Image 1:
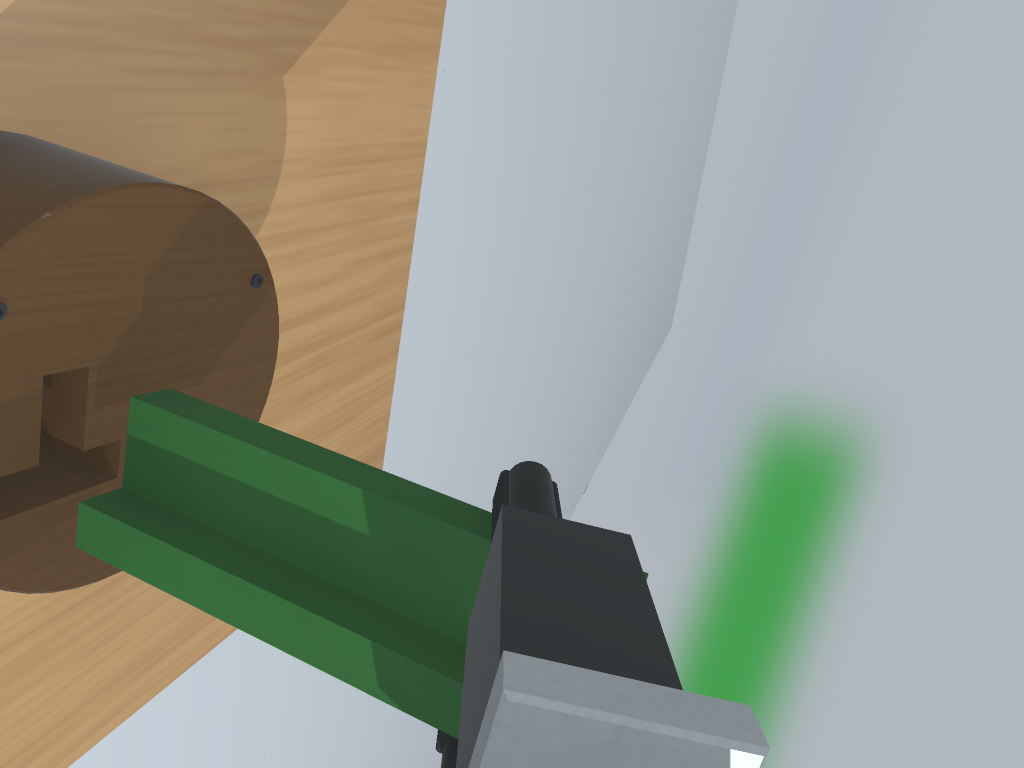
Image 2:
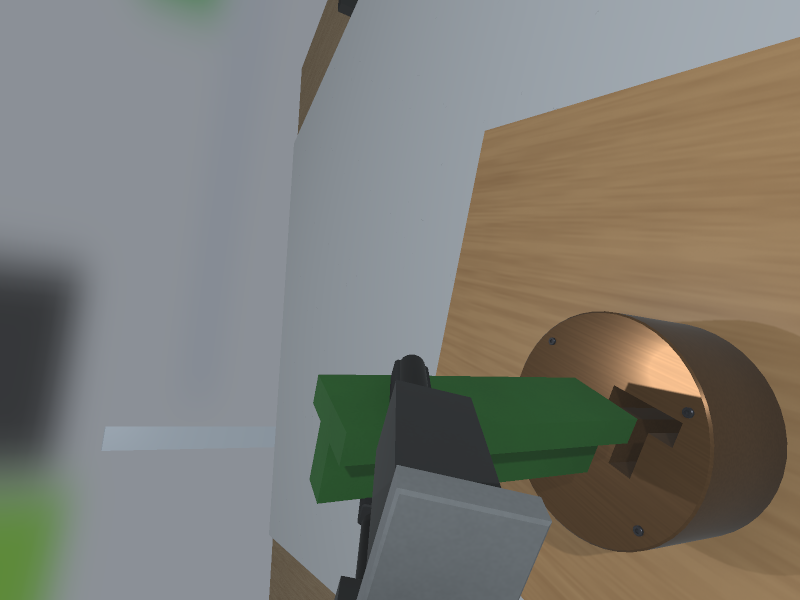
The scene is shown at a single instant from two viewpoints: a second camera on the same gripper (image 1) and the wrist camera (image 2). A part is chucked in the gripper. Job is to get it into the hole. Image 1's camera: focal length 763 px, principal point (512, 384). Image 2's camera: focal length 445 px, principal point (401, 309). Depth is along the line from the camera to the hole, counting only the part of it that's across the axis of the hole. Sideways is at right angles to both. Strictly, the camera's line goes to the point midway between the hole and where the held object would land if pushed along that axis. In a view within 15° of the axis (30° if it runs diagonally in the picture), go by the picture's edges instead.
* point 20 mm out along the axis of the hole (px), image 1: (121, 465)
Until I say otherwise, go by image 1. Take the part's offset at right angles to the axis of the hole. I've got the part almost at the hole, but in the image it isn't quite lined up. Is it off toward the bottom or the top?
top
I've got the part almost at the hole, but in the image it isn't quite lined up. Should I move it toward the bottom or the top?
bottom
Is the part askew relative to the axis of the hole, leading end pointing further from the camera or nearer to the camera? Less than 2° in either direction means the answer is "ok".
ok
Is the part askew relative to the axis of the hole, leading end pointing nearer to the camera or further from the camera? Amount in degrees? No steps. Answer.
further, 1.5°
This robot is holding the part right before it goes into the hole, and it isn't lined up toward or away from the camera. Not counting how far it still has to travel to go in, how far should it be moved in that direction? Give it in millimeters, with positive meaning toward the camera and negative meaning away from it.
+5 mm
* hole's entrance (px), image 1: (62, 436)
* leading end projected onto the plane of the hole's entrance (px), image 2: (621, 430)
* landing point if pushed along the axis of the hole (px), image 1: (84, 429)
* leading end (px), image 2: (590, 431)
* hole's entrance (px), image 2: (632, 437)
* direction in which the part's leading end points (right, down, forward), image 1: [-0.90, -0.29, 0.32]
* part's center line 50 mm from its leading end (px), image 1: (308, 529)
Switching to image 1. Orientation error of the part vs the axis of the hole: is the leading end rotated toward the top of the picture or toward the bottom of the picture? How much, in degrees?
down, 1.9°
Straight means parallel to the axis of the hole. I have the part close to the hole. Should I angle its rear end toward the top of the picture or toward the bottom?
Bottom
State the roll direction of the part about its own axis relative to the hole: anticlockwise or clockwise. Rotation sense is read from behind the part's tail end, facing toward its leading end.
clockwise
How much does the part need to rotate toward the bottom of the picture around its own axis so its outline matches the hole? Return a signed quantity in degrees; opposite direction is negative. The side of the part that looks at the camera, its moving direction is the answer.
2.8
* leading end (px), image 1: (144, 458)
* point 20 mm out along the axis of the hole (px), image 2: (602, 437)
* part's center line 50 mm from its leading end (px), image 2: (502, 436)
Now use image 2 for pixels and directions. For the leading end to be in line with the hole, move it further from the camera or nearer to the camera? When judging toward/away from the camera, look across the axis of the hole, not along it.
nearer
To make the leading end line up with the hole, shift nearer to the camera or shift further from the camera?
nearer
